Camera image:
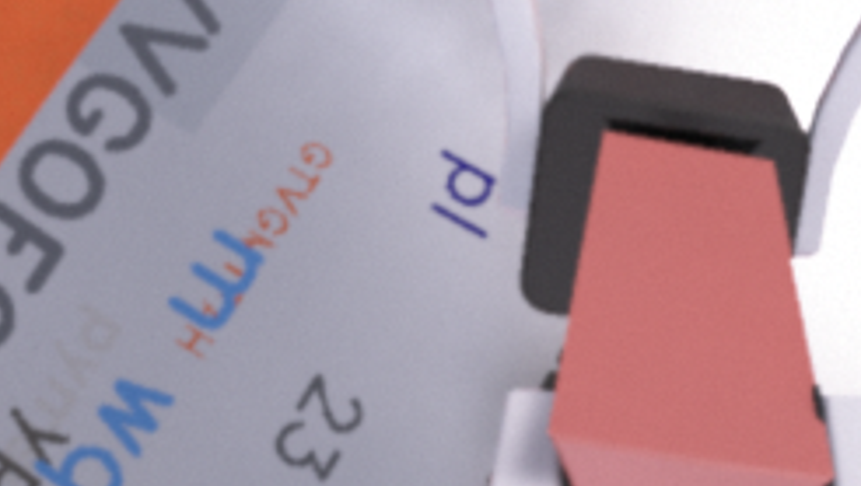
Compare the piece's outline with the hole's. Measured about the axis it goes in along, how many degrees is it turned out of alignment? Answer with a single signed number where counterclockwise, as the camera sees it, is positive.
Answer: -2.1 degrees
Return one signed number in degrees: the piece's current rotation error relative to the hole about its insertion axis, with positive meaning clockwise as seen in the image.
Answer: 2.1
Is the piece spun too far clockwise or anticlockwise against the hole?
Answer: clockwise
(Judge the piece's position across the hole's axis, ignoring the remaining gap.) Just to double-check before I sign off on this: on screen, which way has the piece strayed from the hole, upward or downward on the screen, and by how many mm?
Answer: Upward, 2.8 mm
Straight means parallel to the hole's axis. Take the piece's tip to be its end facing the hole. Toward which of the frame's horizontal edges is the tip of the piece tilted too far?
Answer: Toward the top edge
